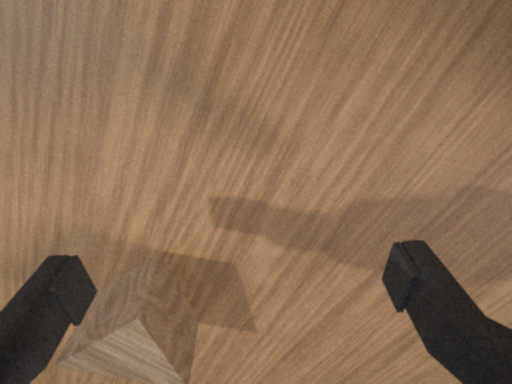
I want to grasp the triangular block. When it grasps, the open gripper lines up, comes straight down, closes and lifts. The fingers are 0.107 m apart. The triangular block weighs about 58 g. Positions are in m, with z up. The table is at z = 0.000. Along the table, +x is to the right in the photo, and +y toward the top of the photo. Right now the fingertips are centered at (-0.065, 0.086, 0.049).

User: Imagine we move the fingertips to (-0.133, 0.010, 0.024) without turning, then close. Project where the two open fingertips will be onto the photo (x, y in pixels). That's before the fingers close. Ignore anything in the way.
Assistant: (33, 327) and (218, 320)

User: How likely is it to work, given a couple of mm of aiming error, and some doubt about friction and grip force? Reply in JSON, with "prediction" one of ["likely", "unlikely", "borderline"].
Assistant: {"prediction": "likely"}
